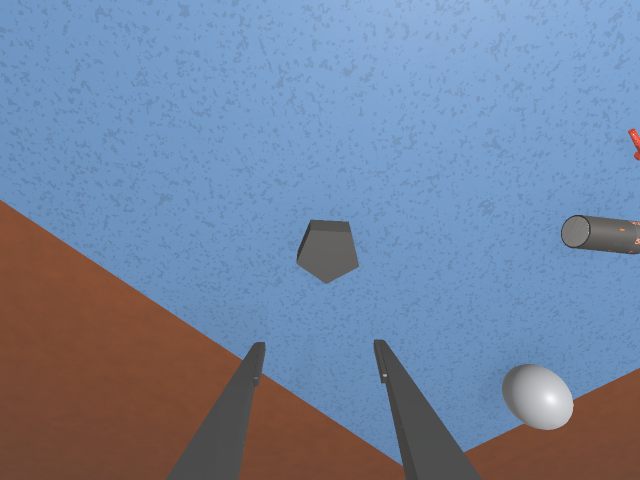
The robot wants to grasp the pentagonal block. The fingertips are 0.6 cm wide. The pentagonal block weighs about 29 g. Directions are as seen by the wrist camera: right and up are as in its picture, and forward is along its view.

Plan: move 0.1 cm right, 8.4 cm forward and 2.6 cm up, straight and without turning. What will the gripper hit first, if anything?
Nothing
